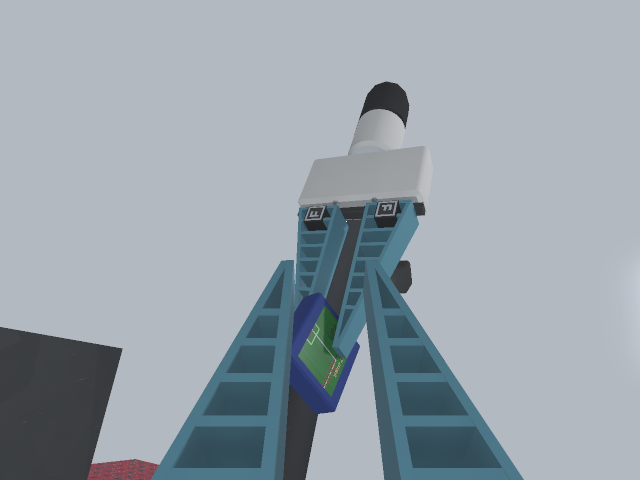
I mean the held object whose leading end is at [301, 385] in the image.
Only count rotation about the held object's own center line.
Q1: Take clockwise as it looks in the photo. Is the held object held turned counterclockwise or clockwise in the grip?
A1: counterclockwise
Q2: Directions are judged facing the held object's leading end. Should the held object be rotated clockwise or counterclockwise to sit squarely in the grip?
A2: clockwise
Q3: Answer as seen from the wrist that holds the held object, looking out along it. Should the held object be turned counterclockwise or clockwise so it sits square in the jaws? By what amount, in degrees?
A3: counterclockwise, 20 deg
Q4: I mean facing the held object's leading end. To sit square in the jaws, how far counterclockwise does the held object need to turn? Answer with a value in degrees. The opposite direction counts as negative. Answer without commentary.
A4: -20
